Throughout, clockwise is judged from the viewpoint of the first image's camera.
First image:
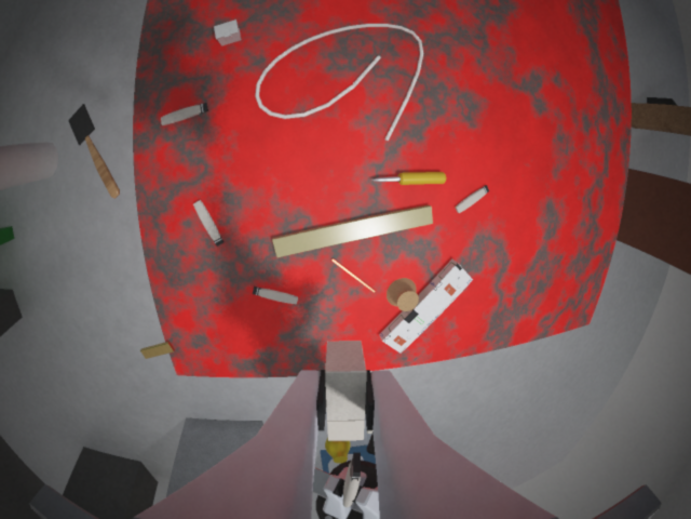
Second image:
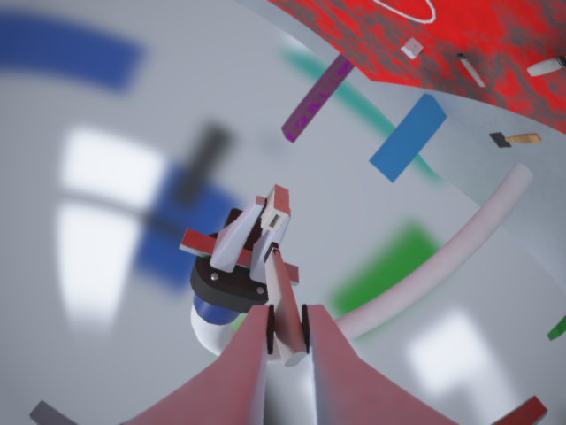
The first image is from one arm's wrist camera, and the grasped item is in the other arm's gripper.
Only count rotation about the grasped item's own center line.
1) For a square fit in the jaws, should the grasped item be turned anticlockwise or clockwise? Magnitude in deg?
25.6° clockwise

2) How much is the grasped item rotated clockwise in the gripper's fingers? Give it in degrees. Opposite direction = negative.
-25.6
